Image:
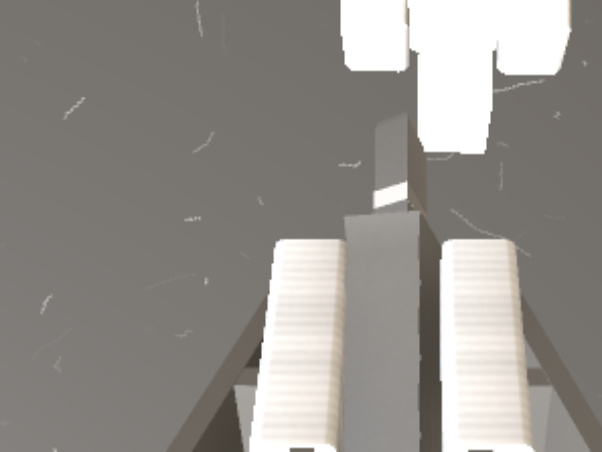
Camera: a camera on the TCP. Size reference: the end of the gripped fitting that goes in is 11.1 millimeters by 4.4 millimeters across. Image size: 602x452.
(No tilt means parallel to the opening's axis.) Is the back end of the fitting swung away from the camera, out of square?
No
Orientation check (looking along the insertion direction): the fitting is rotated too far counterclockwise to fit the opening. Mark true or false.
True
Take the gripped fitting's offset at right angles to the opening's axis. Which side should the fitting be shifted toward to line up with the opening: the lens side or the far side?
the far side
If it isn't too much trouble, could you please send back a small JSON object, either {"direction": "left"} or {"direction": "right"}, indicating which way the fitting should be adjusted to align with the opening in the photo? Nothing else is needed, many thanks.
{"direction": "right"}
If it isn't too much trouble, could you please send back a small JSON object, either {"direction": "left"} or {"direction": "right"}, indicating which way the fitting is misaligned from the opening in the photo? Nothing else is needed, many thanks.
{"direction": "left"}
